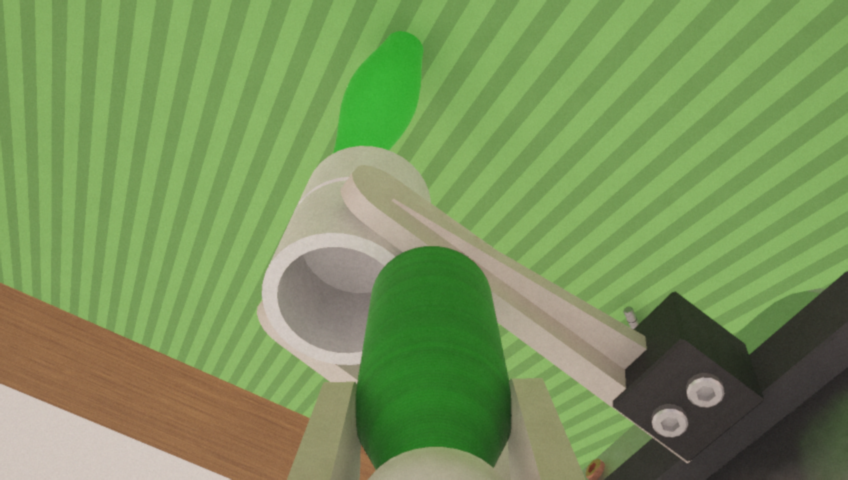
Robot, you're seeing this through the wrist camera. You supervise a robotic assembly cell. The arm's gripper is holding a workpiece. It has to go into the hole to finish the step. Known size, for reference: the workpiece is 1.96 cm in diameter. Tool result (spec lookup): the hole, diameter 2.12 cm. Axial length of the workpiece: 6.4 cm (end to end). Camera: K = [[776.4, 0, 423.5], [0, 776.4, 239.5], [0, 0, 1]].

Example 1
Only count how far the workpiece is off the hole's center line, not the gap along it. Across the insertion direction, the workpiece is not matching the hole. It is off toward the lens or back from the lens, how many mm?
Toward the lens, 5.0 mm.

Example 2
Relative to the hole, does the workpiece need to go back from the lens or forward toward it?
Back from the lens, 5.0 mm.

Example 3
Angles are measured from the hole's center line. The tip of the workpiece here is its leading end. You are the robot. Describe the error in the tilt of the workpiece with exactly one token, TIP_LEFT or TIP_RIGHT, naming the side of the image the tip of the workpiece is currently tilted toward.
TIP_LEFT

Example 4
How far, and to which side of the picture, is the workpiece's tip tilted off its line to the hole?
2° to the left

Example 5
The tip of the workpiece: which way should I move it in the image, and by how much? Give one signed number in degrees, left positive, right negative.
-2°

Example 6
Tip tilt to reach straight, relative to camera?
10° toward the camera.

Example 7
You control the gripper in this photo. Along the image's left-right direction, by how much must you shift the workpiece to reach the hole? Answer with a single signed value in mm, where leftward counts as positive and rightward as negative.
+14.7 mm

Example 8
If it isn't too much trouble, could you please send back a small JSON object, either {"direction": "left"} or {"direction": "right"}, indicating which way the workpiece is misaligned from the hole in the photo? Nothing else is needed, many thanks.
{"direction": "right"}
